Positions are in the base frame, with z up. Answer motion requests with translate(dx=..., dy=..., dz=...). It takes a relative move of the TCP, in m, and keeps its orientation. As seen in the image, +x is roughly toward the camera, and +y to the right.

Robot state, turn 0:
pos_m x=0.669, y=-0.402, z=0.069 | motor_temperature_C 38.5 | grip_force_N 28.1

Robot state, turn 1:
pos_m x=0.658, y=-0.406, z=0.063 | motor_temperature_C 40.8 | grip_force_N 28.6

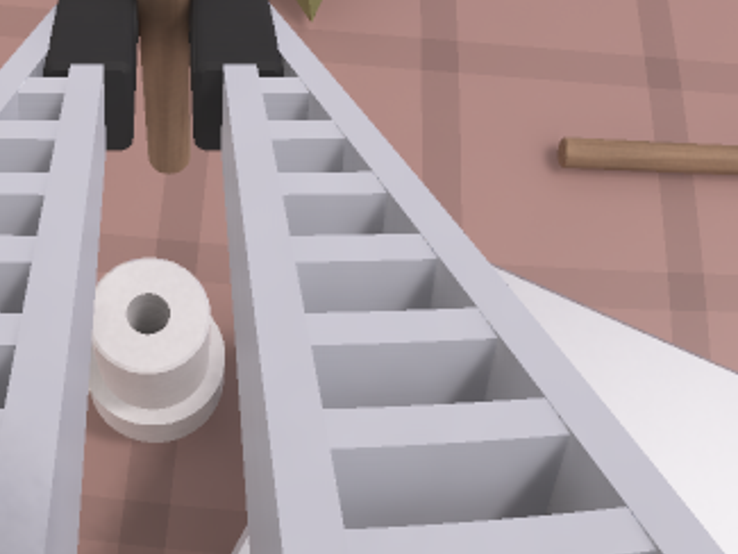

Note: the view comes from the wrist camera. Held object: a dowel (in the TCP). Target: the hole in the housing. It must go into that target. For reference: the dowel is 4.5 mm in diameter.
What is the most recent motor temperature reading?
40.8 C
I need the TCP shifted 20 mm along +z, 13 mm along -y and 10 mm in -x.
translate(dx=-0.010, dy=-0.013, dz=0.020)
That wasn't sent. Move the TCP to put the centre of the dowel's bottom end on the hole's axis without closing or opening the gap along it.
translate(dx=0.013, dy=-0.005, dz=0.000)
